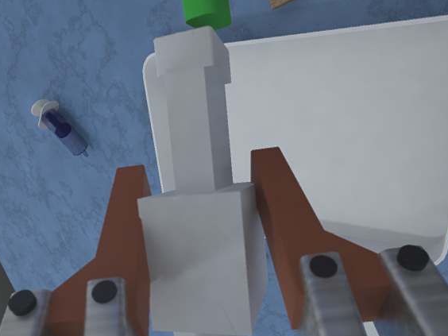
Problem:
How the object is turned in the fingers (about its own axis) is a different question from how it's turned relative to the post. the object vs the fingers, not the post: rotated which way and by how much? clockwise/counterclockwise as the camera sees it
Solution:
counterclockwise, 16.4°
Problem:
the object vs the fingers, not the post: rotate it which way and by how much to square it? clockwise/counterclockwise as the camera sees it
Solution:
clockwise, 16.4°
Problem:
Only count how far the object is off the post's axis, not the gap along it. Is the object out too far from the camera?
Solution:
Yes
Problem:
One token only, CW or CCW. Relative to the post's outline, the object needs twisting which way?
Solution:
CCW
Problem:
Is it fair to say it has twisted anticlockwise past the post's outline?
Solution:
No
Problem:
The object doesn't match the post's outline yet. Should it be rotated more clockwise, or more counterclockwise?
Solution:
It should be rotated more counterclockwise.
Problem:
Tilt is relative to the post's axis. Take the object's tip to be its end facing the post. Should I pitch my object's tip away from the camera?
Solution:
No.
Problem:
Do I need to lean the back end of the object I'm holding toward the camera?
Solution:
No.
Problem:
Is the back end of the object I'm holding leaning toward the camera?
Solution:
Yes.
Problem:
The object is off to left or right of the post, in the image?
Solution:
Left
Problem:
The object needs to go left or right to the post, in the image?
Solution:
Right
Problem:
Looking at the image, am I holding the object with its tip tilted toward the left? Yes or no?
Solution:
No
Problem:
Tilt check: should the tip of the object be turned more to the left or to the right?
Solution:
left
